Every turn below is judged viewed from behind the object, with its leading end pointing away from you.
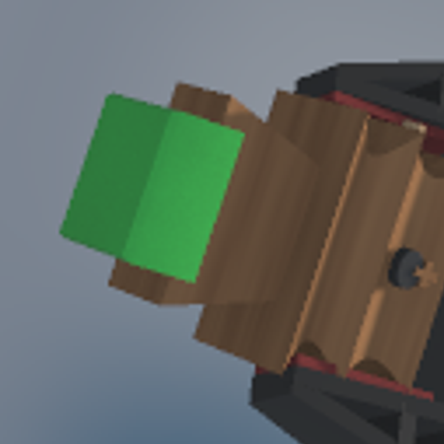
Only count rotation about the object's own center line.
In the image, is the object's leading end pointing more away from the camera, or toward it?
toward
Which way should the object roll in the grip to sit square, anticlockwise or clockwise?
clockwise
